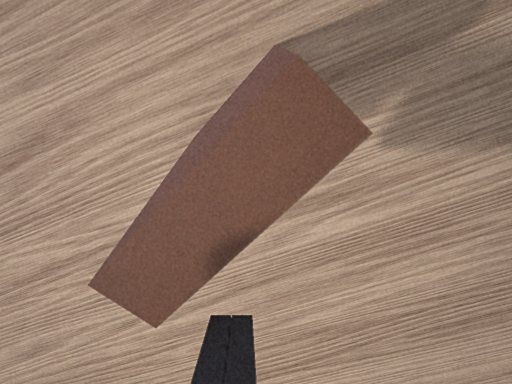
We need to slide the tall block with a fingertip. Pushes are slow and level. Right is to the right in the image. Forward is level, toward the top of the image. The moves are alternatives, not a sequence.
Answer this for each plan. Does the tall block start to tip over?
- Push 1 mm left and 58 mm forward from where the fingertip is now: Yes
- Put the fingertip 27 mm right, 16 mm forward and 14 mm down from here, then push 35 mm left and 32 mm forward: Yes
